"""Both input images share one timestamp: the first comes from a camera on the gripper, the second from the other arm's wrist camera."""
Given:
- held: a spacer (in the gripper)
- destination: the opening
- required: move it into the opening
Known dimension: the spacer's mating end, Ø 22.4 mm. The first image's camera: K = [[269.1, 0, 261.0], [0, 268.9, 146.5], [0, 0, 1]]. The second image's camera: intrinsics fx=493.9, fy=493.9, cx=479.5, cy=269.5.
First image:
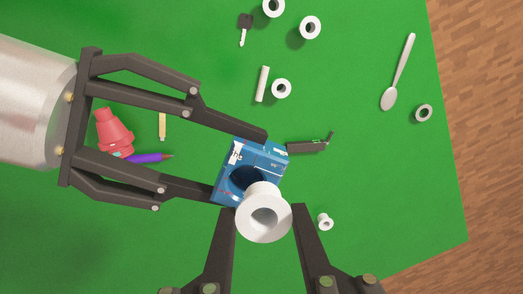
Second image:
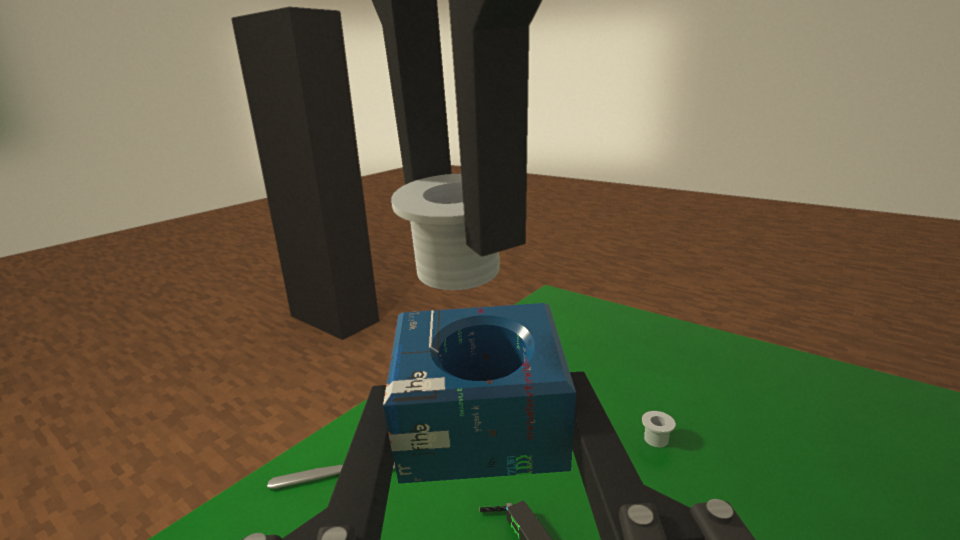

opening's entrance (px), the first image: (245, 184)
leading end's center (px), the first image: (262, 197)
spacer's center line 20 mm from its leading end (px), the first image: (263, 217)
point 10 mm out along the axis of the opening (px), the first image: (245, 191)
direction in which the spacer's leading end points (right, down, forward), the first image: [-0.03, -0.35, 0.94]
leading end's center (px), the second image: (458, 268)
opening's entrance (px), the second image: (482, 345)
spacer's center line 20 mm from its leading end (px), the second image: (452, 199)
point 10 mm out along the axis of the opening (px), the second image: (480, 315)
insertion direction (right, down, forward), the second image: [0.05, 0.87, 0.49]
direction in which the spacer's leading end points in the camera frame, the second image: [0.05, 0.87, 0.48]
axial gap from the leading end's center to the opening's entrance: 19.2 mm
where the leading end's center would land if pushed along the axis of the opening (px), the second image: (463, 326)
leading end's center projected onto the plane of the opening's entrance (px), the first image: (261, 182)
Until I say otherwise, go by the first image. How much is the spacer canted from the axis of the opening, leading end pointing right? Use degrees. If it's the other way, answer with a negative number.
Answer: -1
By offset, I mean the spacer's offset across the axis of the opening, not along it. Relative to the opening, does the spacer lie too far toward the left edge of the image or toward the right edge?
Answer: It lies too far toward the right edge.
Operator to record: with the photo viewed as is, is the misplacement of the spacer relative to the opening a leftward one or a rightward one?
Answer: Rightward
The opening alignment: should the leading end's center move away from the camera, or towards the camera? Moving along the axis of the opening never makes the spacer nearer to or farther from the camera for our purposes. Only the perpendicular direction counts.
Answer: away
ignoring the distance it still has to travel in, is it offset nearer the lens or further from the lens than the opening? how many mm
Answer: nearer the lens, 1.3 mm
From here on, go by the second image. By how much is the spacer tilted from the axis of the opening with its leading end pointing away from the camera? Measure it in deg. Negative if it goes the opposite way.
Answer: -1
